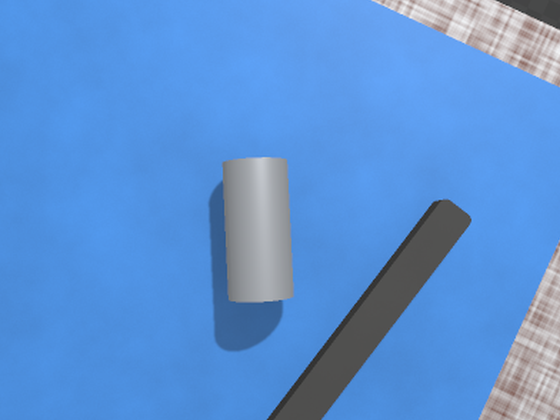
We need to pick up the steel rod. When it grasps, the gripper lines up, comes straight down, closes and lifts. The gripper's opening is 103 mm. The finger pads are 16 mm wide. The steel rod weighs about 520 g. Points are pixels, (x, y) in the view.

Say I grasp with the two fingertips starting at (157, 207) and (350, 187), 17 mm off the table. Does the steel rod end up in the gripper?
Yes
